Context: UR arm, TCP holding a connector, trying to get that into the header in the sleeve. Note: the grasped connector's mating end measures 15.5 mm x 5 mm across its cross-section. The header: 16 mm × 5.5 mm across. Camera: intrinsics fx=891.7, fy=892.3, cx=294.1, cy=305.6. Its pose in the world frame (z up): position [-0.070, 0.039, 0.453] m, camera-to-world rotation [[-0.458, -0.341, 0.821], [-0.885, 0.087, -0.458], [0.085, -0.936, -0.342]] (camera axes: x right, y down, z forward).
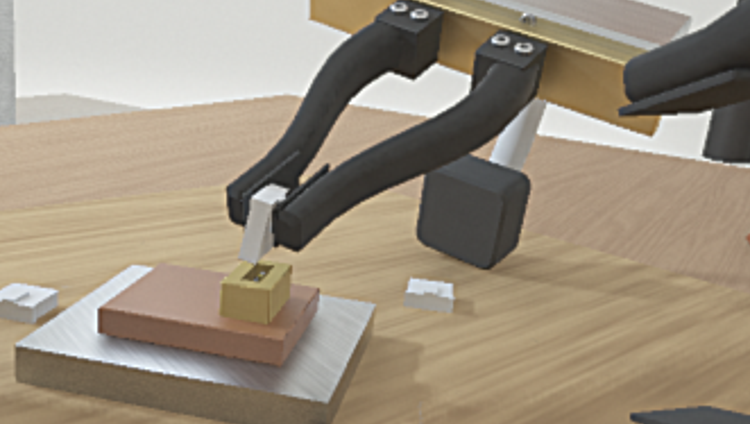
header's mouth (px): x=258, y=272
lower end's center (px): x=255, y=254
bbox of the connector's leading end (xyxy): [237, 243, 271, 265]
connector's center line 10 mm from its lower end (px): x=264, y=219
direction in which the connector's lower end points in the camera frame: [-0.25, 0.89, 0.39]
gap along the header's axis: 6 mm
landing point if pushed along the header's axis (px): x=253, y=276
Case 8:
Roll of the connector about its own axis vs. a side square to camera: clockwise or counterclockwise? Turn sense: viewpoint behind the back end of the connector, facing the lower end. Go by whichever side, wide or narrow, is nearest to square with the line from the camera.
clockwise
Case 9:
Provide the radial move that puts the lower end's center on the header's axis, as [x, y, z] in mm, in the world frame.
[2.7, -2.6, 0.0]
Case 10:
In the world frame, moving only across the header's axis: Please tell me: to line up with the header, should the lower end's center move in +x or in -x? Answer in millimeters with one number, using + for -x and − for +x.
-3
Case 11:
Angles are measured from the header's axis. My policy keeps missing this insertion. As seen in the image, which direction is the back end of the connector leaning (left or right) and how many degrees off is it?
Right, 10 degrees
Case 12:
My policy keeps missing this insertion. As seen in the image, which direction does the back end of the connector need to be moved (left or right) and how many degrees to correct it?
Left, 10 degrees
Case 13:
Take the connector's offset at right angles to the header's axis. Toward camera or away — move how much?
4 mm away from the camera.
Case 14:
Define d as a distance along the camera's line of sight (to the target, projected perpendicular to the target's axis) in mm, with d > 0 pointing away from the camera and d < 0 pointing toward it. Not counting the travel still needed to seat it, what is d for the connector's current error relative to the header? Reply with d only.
-4
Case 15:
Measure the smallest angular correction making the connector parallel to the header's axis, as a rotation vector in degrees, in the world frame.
[-7, 8, 0]
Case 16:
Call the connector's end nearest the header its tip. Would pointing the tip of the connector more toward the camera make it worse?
No
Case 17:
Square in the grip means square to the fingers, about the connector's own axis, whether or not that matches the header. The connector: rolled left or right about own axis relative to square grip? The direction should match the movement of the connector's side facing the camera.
right
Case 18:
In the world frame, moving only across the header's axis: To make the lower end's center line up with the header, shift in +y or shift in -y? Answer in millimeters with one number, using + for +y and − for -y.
-3
